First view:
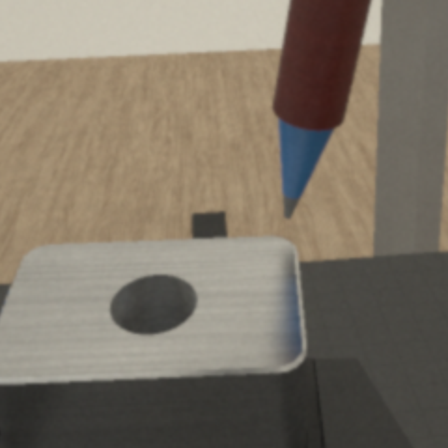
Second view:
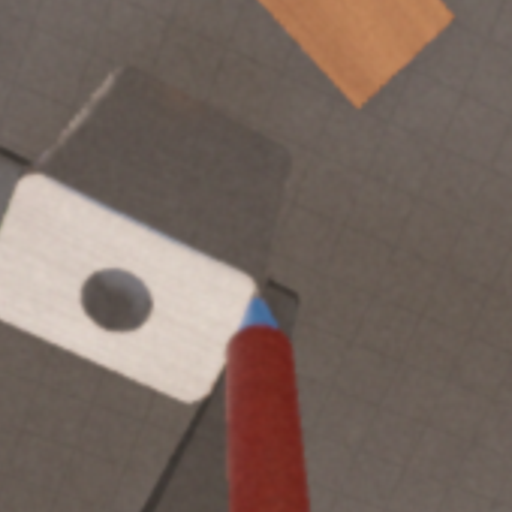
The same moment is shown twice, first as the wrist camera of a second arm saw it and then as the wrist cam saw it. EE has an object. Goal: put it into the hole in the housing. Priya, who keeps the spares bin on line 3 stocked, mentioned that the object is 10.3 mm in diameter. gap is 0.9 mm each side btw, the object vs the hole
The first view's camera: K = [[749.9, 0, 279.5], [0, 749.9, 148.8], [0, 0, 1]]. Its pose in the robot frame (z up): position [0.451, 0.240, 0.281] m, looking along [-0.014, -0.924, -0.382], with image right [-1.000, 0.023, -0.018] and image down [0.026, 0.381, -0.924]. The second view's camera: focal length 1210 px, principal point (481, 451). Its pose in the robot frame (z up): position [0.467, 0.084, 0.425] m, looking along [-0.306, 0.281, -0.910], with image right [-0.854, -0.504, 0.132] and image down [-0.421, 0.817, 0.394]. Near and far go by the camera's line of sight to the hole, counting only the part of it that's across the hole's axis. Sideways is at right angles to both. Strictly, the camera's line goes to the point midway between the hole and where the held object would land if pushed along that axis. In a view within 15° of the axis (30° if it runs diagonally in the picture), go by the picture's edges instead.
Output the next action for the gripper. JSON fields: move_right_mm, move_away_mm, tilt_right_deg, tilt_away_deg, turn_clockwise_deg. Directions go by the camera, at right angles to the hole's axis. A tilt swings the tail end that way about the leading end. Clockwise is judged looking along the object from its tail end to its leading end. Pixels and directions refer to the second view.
{"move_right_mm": -20.3, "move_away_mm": 12.6, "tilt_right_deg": -9, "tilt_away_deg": -2, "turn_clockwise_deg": 0}
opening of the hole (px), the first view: (153, 303)
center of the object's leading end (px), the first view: (287, 217)
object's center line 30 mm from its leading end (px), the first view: (323, 38)
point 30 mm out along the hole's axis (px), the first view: (127, 112)
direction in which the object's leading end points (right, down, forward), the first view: [-0.15, 0.83, 0.53]
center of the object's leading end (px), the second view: (255, 292)
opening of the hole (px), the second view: (116, 300)
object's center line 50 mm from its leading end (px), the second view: (267, 477)
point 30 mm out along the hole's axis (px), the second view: (74, 384)
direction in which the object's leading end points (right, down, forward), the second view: [-0.18, -0.60, 0.78]
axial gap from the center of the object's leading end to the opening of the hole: 3.5 mm
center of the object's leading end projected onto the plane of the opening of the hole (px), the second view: (257, 284)
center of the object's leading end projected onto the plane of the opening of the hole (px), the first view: (287, 235)

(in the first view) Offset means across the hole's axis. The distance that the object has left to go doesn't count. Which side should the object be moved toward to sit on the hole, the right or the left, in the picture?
left
